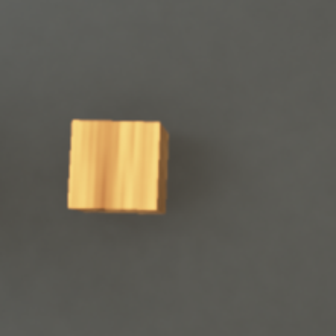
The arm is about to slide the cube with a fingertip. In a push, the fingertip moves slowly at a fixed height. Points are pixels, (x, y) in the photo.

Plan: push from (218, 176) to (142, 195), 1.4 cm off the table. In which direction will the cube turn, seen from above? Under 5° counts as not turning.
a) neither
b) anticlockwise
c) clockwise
c
